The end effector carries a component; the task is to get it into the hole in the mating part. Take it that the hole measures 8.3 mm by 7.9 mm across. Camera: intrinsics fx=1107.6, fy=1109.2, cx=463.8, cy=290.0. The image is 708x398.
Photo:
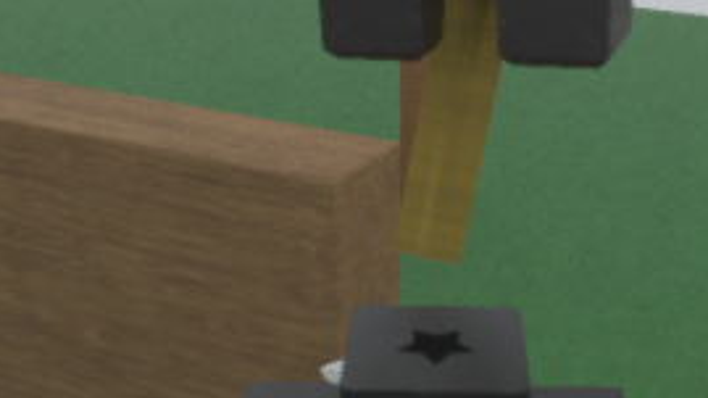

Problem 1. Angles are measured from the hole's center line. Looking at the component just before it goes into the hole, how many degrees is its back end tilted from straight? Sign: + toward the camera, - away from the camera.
-14.1°

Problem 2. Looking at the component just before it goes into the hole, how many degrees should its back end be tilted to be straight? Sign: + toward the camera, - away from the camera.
+14.1°

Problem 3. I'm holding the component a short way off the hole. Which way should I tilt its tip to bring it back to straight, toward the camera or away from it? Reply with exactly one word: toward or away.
away

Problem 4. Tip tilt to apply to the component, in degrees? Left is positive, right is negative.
-10.6°

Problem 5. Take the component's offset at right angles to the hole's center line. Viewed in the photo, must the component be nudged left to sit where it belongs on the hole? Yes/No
No

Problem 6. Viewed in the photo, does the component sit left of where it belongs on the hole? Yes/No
Yes

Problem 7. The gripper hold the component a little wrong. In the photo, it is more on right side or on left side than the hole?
Left side

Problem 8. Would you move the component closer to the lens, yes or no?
Yes
